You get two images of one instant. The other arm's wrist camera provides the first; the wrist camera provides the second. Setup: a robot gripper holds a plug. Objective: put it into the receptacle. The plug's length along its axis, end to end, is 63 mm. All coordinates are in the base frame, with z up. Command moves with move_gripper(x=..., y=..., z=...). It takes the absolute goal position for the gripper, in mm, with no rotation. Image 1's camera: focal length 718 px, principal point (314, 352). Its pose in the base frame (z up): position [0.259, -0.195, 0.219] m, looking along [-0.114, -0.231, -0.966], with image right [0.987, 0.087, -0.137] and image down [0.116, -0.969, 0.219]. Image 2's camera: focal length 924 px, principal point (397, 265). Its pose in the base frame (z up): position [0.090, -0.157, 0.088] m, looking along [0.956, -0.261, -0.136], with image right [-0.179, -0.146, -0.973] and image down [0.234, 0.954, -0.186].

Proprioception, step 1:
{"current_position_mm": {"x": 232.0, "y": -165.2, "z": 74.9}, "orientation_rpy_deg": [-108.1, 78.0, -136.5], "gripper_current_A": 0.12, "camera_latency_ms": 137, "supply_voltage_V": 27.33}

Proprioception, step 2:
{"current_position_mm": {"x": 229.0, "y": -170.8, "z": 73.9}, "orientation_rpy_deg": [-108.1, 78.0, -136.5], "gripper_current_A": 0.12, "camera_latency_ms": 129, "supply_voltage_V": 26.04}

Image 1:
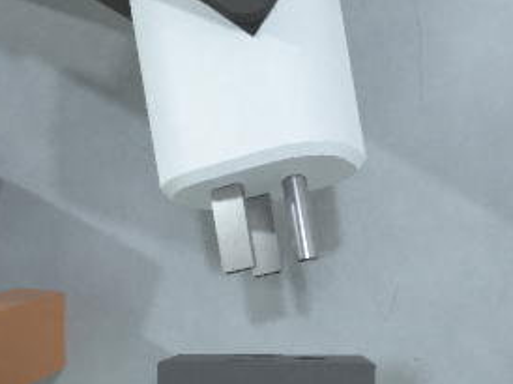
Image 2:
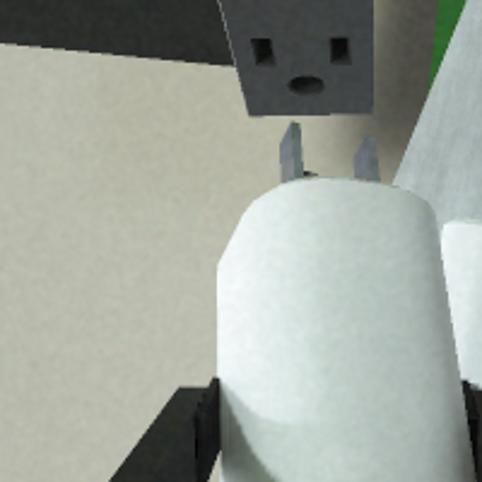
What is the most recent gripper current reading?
0.12 A
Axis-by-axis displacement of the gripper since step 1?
{"x": -3.0, "y": -5.6, "z": -1.0}
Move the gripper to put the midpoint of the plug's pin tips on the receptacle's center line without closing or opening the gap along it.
move_gripper(x=229.4, y=-170.4, z=75.8)
